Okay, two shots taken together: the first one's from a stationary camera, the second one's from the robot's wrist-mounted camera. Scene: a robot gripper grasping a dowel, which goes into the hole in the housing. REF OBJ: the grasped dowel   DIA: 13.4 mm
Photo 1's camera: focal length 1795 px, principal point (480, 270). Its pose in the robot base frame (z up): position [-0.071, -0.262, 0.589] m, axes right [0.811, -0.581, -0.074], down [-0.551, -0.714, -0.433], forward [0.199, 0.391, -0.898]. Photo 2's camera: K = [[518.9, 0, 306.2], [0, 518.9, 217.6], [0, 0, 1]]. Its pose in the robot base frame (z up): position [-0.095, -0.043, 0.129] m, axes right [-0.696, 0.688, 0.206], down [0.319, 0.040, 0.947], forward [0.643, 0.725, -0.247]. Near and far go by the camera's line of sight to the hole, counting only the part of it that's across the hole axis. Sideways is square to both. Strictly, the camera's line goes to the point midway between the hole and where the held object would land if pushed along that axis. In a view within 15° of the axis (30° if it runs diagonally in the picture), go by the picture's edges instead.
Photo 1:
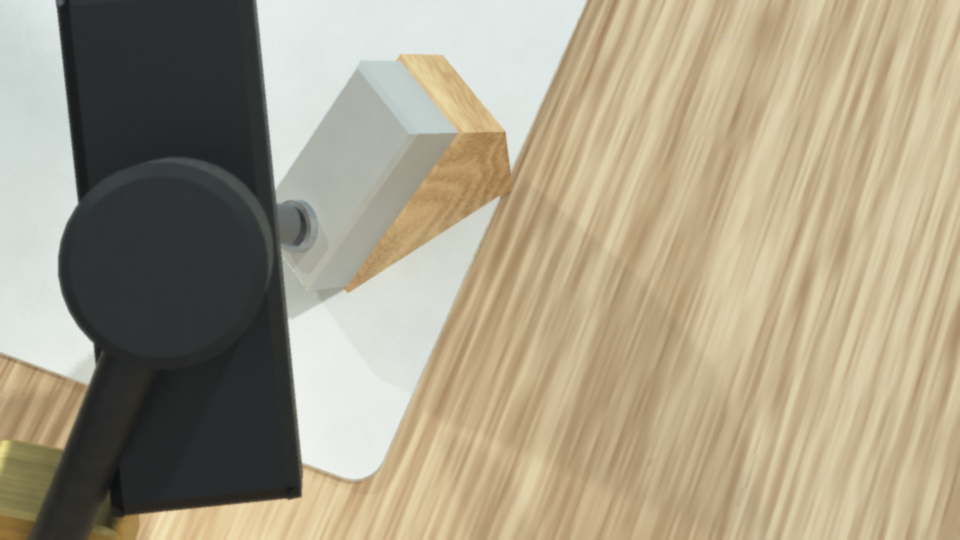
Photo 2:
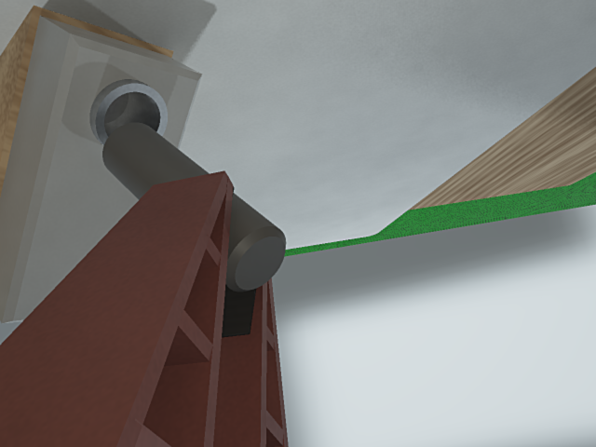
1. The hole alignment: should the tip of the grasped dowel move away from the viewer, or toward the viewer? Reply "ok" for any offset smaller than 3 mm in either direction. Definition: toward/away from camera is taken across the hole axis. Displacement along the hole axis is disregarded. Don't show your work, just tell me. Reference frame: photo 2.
ok
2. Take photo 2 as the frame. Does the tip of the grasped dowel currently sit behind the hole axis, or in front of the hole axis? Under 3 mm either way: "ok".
ok
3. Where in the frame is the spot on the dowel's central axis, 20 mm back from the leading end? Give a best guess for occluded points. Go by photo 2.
(175, 188)
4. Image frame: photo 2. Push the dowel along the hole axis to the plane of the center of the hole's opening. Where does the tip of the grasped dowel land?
(116, 137)
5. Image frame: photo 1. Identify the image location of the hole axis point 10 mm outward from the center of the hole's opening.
(269, 228)
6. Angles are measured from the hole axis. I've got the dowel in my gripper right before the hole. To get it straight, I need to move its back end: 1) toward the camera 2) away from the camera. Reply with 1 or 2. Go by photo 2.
1
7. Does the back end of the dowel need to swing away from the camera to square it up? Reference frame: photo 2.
No
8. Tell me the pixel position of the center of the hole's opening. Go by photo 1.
(291, 226)
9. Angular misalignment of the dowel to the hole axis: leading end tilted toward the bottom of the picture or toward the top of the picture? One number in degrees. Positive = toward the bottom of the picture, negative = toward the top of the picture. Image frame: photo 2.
-1
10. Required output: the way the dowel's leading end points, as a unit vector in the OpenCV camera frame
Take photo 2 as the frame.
[-0.66, -0.49, 0.57]
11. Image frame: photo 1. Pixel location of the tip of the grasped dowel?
(288, 224)
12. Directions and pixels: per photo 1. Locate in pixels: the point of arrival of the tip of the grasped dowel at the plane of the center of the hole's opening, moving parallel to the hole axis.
(303, 222)
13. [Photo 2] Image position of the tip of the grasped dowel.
(129, 148)
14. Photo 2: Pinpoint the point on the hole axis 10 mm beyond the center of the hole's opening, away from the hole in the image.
(153, 135)
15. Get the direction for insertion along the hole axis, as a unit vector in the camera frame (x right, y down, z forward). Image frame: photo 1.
[0.63, -0.07, 0.77]
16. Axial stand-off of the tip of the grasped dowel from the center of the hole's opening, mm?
7 mm
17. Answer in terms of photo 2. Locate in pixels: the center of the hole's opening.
(133, 120)
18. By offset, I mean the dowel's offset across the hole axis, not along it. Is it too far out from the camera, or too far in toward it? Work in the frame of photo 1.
Too far in toward the camera, 5 mm.
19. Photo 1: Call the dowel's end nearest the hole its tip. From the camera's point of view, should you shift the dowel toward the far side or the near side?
The far side
